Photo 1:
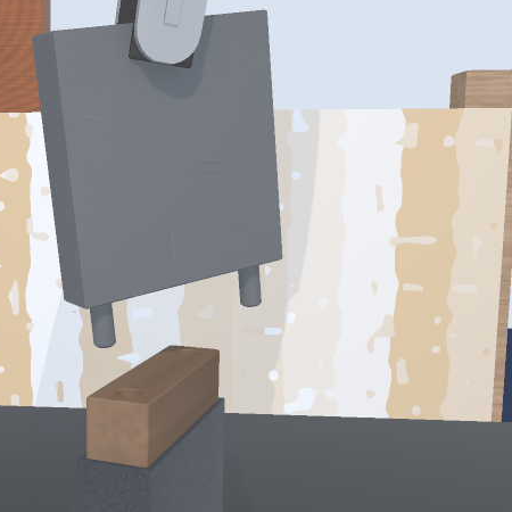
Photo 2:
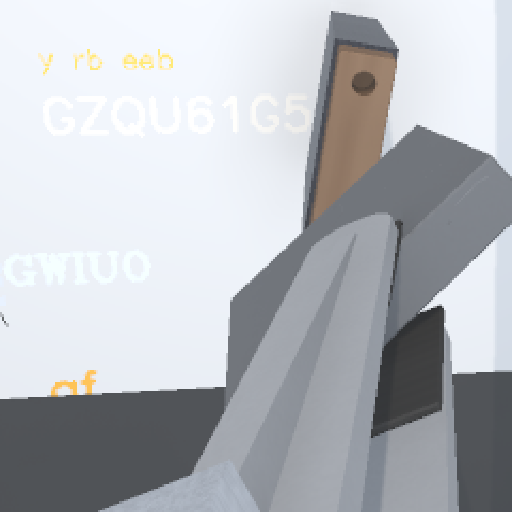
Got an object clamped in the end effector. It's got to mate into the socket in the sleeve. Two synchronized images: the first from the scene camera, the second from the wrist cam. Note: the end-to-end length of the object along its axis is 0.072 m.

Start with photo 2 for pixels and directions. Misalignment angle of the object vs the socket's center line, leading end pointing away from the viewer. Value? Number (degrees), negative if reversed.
7
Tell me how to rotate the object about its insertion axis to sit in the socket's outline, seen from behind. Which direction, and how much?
Counterclockwise, 38 degrees
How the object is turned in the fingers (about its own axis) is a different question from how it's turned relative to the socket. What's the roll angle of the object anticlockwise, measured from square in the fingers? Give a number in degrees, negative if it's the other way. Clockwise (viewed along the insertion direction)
17
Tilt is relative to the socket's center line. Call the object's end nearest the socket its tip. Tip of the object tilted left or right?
Left
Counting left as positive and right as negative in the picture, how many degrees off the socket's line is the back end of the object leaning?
-6°
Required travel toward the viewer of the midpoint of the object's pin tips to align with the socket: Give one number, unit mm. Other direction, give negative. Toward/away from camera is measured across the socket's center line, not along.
9.0
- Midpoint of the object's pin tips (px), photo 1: (181, 324)
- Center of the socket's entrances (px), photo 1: (160, 370)
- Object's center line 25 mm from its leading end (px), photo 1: (172, 224)
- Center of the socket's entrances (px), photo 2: (349, 169)
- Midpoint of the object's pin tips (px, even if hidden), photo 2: (336, 217)
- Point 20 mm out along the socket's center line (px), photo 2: (352, 192)
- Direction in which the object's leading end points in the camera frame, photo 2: [-0.24, -0.13, 0.96]
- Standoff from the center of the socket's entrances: 9.6 mm
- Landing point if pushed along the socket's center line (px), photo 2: (335, 205)
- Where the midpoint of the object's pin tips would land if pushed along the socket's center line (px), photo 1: (180, 362)
